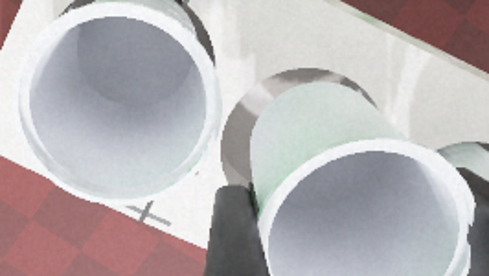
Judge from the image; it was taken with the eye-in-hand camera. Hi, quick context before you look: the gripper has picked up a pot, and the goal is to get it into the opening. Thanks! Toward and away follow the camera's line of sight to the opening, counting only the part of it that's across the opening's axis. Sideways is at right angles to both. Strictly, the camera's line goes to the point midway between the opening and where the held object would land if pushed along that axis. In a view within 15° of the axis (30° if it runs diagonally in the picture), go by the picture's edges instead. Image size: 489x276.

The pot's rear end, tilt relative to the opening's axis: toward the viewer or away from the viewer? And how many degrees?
0°
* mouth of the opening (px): [304, 149]
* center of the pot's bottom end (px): [317, 147]
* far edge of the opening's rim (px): [336, 216]
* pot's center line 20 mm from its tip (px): [335, 181]
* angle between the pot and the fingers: 0°
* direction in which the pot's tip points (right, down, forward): [-0.06, -0.06, 1.00]
